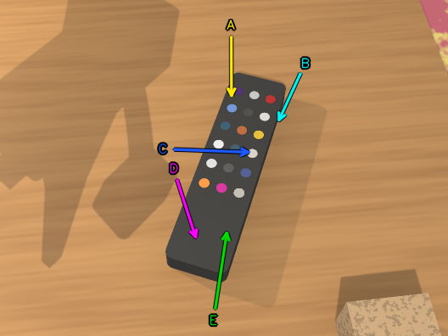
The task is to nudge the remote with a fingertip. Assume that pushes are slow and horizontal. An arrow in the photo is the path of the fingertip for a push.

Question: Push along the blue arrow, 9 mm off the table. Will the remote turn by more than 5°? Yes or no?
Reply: Yes
